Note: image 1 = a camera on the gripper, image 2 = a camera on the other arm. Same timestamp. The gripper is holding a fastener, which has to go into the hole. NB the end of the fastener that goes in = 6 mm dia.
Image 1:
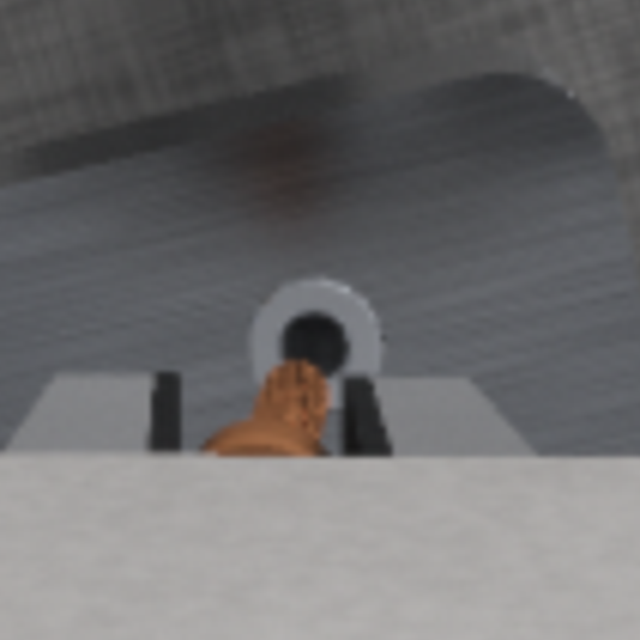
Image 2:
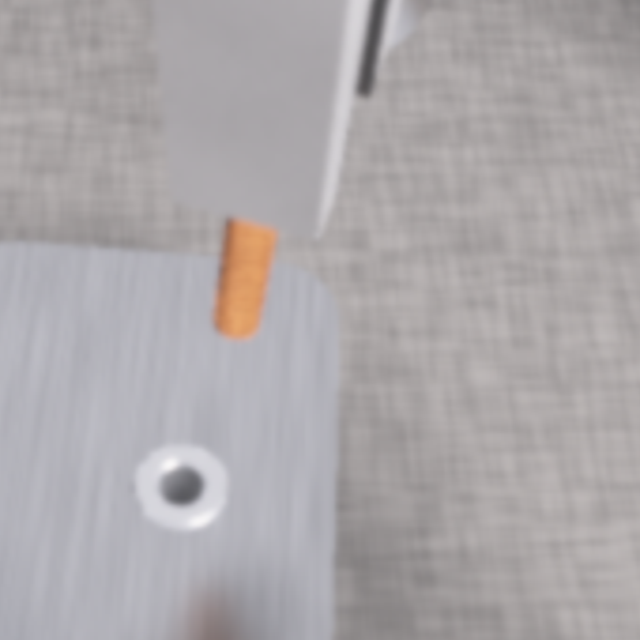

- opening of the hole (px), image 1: [314, 348]
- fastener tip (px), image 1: [295, 395]
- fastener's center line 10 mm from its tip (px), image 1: [286, 425]
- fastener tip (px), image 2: [235, 322]
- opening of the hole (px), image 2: [181, 483]
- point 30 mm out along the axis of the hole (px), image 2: [187, 360]
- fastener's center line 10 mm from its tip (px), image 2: [245, 263]
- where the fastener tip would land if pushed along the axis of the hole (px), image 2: [219, 482]
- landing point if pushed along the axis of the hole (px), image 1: [295, 296]
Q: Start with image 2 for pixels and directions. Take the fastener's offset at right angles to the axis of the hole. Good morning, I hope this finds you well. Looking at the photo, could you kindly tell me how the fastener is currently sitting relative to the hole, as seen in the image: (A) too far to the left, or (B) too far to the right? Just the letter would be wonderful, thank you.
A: B
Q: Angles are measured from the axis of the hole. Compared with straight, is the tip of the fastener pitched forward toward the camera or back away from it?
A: The tip is pitched forward toward the camera.
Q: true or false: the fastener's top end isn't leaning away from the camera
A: false
